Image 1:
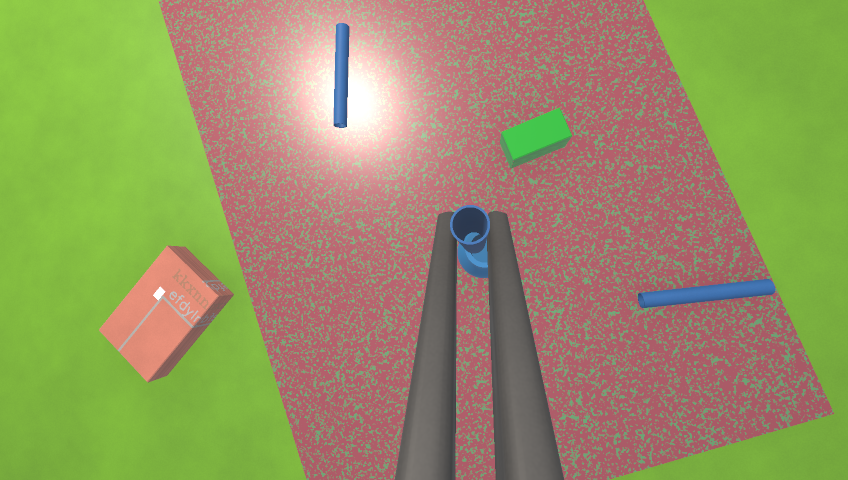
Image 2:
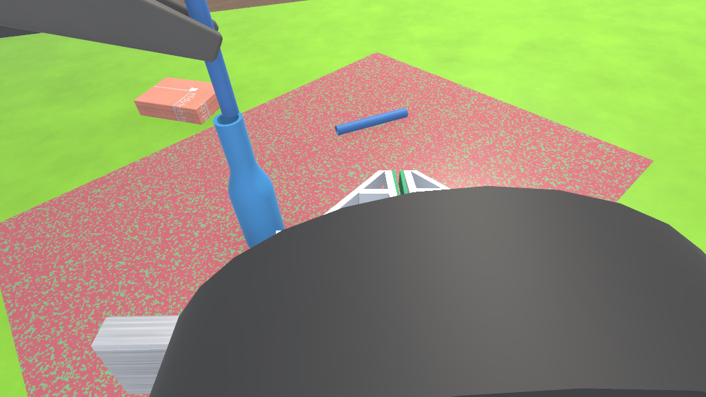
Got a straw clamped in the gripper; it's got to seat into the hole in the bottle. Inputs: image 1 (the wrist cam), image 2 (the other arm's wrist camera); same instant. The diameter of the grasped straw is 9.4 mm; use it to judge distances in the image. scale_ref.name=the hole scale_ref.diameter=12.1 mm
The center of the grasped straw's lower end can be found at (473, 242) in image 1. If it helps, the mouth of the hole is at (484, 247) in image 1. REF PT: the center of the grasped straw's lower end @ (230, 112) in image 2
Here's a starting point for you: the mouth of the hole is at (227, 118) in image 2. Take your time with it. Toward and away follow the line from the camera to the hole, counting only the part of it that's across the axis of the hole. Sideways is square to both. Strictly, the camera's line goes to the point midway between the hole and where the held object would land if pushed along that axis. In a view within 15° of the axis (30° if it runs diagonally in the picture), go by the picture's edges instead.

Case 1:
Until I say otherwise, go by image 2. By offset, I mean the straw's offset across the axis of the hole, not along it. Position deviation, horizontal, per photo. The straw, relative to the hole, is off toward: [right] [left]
Right

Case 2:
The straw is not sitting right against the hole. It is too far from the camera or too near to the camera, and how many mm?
Too far from the camera, by 4.3 mm.

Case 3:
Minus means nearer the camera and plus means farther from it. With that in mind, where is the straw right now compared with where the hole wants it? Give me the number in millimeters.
+4.3 mm
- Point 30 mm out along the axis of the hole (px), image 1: (485, 244)
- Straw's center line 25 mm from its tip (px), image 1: (473, 238)
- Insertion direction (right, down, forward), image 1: [0.14, 0.06, 0.99]
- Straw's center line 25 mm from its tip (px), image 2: (217, 70)
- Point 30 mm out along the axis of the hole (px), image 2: (211, 66)
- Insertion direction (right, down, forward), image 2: [0.06, 0.72, 0.69]
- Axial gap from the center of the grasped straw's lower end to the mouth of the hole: 0.5 mm
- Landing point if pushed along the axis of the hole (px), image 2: (230, 113)
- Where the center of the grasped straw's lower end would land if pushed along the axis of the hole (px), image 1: (474, 242)
